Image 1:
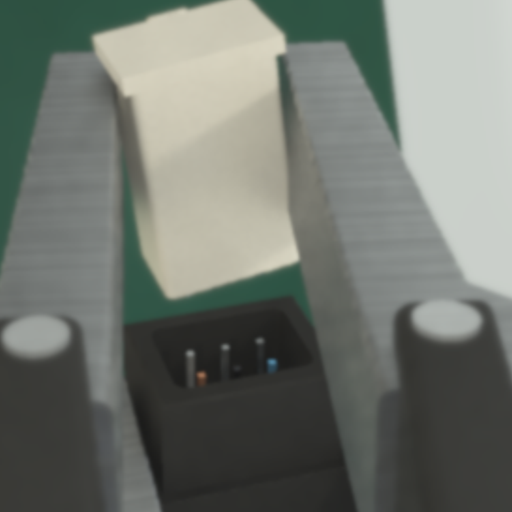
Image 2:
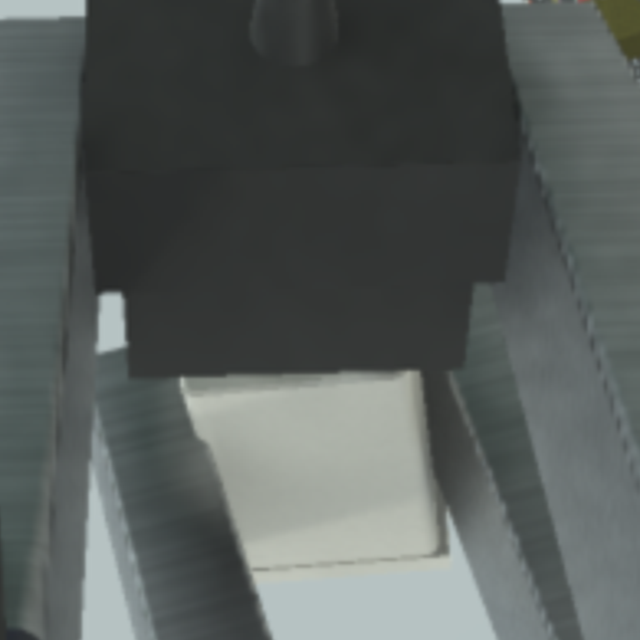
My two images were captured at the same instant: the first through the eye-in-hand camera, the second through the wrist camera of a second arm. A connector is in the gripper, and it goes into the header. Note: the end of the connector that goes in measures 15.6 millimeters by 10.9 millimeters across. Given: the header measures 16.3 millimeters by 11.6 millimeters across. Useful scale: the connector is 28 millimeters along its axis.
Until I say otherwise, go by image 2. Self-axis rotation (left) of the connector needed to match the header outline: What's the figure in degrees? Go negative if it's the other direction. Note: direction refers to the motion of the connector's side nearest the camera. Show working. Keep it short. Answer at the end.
Across its tip, its midline runs from [179, 328] to [404, 308]
Matched to the header, that would run from [179, 330] to [404, 306]
So it's rolled about 1° left
Answer: -1
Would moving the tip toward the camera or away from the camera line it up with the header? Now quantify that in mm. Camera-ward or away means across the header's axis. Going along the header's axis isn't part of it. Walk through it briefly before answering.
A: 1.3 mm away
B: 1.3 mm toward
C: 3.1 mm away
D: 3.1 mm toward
Image 2: tip at [291, 318], header at [290, 271]
Image 1: tip at [220, 256], header at [231, 346]
Let g be the gap along the axis, d the offset away from image 2's camera, and s the offset to the right in image 2
s ≈ 0.2 mm
In image 2 it looks 3.3 mm out along the axis: 0.57 g - 0.82 d = 3.3
In image 1 it looks 9.9 mm out along the axis: 0.81 g + 0.54 d - 0.22 s = 9.9
Solving: g = 10.2 mm, d = 3.1 mm
Answer: D
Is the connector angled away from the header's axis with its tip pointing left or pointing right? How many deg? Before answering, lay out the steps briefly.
Tip at [291, 318]
20 mm back along its center line: [325, 462]
If it were straight, that would be at [288, 466]
The difference has a component of 36.1 px right
At about 13.32 px/mm, that's 36.1 / 13.32 = 2.7 mm
Its rear end leans asin(2.7 / 20) = 8° that way, so its tip points left
Answer: Left, 8°
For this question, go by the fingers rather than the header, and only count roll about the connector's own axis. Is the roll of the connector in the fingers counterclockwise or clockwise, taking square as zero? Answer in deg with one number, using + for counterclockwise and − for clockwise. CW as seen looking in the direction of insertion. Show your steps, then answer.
Across its tip, its midline runs from [179, 328] to [404, 308]
Square in the fingers, that would run from [184, 354] to [398, 283]
So it's rolled about 16° counterclockwise
Answer: 16
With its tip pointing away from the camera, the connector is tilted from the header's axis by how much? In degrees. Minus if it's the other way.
-1
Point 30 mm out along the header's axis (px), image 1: [233, 109]
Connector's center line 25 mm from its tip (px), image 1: [189, 58]
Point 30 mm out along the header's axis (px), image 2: [286, 501]
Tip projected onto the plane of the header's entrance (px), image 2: [293, 232]
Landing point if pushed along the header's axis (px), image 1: [219, 332]
